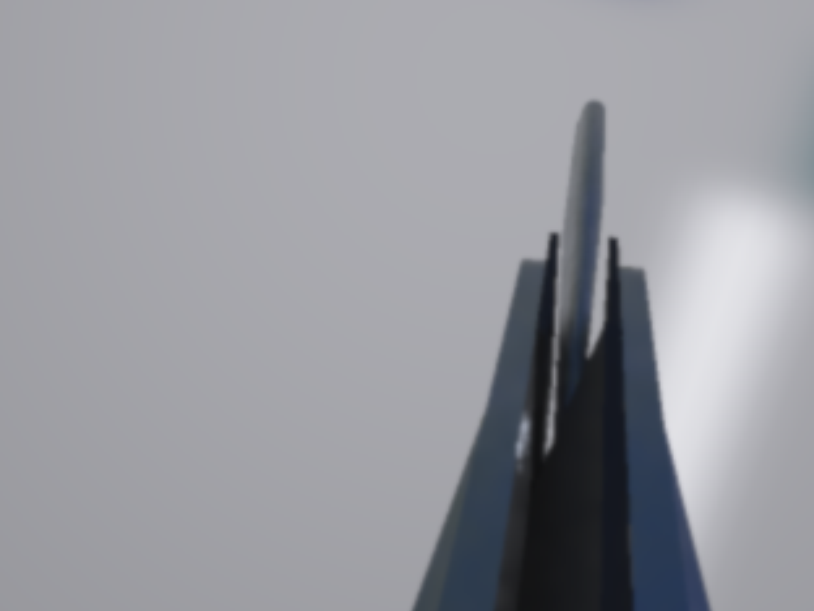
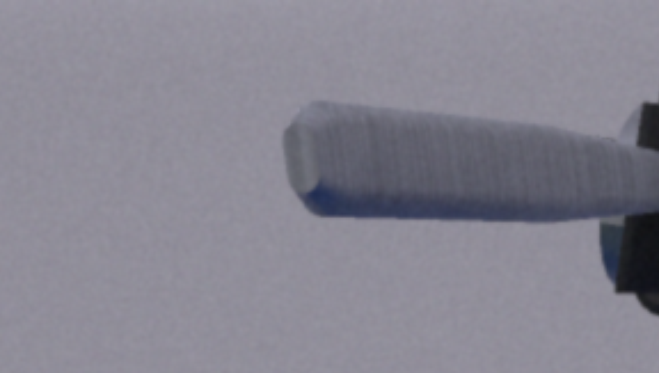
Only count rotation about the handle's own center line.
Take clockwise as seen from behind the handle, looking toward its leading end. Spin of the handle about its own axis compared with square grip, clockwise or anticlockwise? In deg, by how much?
18 deg clockwise
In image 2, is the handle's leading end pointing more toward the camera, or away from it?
Toward
